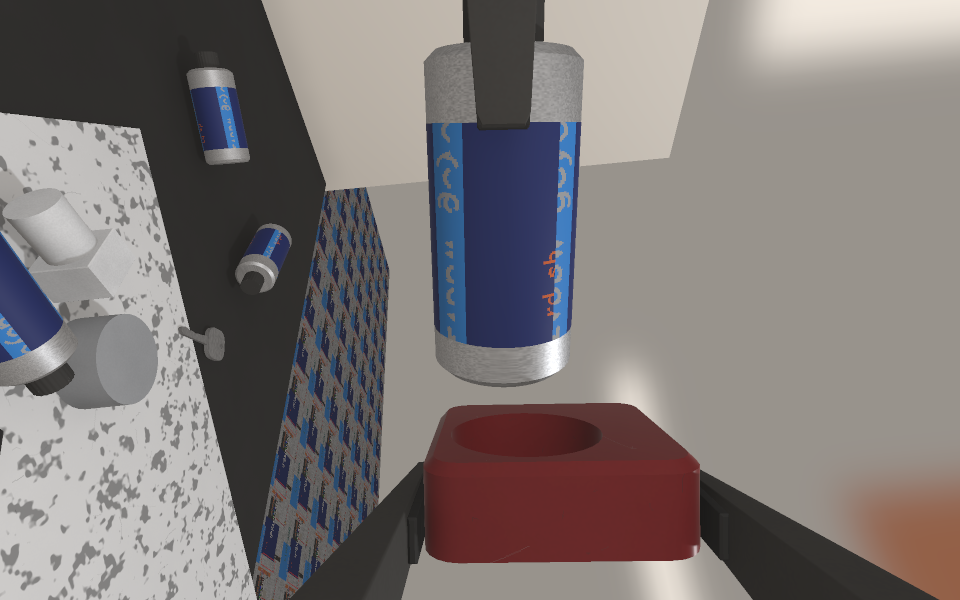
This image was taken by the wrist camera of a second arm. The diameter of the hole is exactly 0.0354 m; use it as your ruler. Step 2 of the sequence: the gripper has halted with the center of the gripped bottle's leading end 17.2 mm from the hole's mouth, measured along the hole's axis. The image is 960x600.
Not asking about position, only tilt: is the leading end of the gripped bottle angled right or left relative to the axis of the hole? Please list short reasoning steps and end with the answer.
Leading end at (502, 359)
30 mm back along its center line: (502, 233)
If it were straight, that would be at (500, 232)
The difference has a component of 3.5 px right
At about 4.43 px/mm, that's 3.5 / 4.43 = 0.8 mm
Its back end leans asin(0.8 / 30) = 2° that way, so its leading end points left
=> Left
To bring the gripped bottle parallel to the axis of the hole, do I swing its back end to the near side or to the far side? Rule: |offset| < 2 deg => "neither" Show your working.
If it were straight, the gripped bottle would be seen about 82° from end-on
It's seen about 65° from end-on
Its back end leans 82 - 65 = 17° to the near side, so its leading end points to the far side
=> Far side
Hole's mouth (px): (525, 431)
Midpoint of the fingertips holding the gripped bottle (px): (501, 155)
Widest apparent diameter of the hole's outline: 151 px
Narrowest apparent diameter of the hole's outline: 44 px
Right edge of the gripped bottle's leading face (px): (560, 360)
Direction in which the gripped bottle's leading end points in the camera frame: [0.01, 0.95, 0.32]
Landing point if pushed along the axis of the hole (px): (503, 432)
